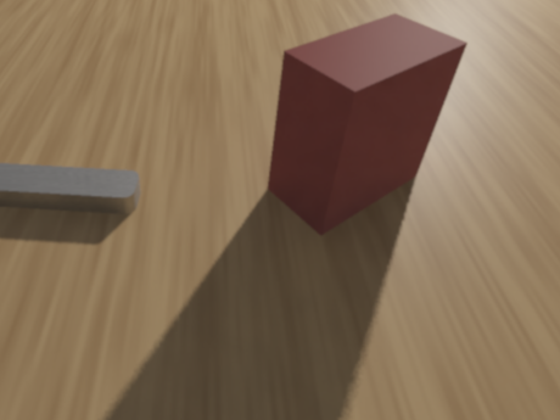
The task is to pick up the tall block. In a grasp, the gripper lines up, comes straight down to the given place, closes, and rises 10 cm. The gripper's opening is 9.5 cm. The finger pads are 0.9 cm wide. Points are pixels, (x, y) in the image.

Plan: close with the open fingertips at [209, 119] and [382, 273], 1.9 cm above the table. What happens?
The fingers miss it, and close on air.
